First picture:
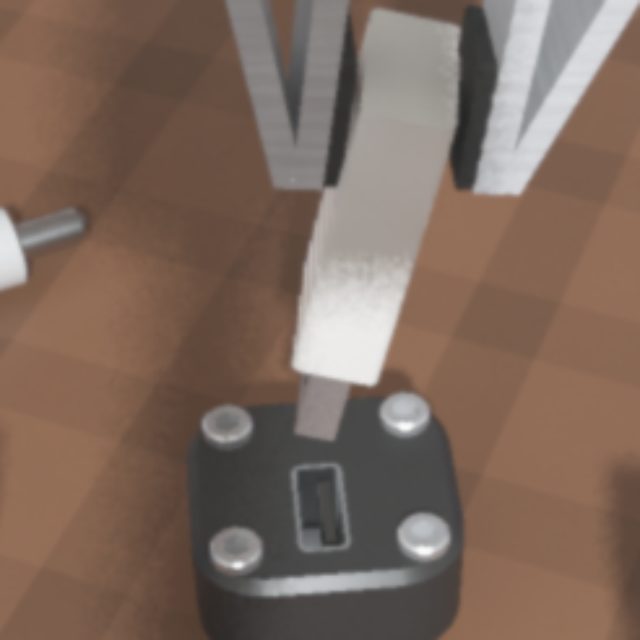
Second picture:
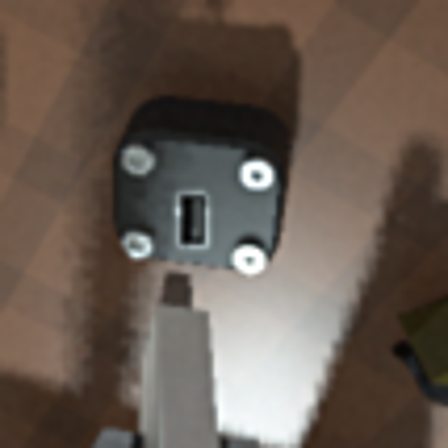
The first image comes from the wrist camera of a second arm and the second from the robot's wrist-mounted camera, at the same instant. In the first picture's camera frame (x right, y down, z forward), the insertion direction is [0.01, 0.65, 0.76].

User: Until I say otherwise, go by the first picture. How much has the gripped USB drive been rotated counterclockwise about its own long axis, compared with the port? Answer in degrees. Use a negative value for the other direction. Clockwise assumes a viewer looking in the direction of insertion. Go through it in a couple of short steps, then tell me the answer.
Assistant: Across its tip, its midline runs from (299, 396) to (337, 403)
Matched to the port, that would run from (298, 398) to (337, 401)
So it's rolled about 10° clockwise
Answer: -10

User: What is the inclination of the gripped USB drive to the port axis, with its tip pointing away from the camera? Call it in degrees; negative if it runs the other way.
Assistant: 0

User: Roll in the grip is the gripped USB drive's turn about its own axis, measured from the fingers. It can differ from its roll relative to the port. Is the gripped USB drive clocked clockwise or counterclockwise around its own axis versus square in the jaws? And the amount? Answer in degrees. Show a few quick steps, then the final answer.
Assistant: Across its tip, its midline runs from (299, 396) to (337, 403)
Square in the fingers, that would run from (298, 398) to (337, 401)
So it's rolled about 10° clockwise
Answer: 10 degrees clockwise

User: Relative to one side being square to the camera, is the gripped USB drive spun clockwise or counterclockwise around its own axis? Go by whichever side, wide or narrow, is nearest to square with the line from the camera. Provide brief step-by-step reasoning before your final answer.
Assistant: Across its tip, its midline runs from (299, 396) to (337, 403)
Square to the camera, that would run from (299, 394) to (337, 405)
So it's rolled about 7° counterclockwise
Answer: Counterclockwise

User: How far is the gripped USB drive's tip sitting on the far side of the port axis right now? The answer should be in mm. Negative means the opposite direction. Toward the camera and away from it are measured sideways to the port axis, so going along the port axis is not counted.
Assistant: -2.0

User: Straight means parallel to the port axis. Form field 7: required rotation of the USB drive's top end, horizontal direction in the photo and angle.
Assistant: Left, 12°

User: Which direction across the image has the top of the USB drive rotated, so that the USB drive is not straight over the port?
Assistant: Right

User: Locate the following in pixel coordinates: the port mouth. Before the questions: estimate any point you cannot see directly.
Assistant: (320, 506)

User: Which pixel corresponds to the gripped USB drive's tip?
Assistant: (318, 399)

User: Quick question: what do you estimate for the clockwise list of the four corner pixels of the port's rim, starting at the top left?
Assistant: (294, 469), (337, 466), (346, 545), (302, 549)

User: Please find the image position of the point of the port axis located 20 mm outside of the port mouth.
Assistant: (317, 395)

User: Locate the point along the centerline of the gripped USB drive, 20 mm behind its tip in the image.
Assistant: (354, 272)

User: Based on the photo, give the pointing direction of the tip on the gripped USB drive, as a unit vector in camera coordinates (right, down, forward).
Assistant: [-0.19, 0.63, 0.75]

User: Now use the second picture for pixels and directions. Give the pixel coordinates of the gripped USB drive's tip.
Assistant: (172, 296)

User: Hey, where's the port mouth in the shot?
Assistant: (192, 220)

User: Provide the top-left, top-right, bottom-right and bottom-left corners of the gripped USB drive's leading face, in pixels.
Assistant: (166, 269), (191, 272), (178, 321), (154, 318)

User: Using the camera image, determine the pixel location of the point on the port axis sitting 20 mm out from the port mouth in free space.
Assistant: (174, 282)

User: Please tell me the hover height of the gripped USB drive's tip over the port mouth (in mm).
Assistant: 21.4

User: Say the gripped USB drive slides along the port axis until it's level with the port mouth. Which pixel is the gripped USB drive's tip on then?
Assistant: (191, 228)

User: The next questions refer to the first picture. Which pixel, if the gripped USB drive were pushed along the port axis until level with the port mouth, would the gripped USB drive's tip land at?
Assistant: (321, 519)

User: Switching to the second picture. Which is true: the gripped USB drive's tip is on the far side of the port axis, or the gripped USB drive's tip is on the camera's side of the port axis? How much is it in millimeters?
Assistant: 2.0 mm to the far side

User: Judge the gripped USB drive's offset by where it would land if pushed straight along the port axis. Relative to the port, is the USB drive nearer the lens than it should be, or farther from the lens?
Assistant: Farther
